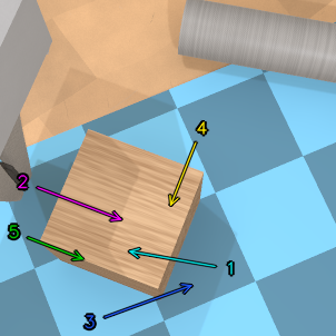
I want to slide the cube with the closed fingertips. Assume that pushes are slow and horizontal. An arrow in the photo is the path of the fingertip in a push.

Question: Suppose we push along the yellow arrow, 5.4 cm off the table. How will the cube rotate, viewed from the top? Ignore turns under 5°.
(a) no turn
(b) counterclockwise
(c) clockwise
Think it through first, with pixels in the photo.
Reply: The push goes from (195, 142) to (170, 204).
In the photo, it goes mostly down.
The center of mass is at (127, 219). Projected to the push's height, it's at (123, 211).
The push's line passes right of the center of mass.
Pushing down, right of the center of mass, turns it clockwise.
Answer: c
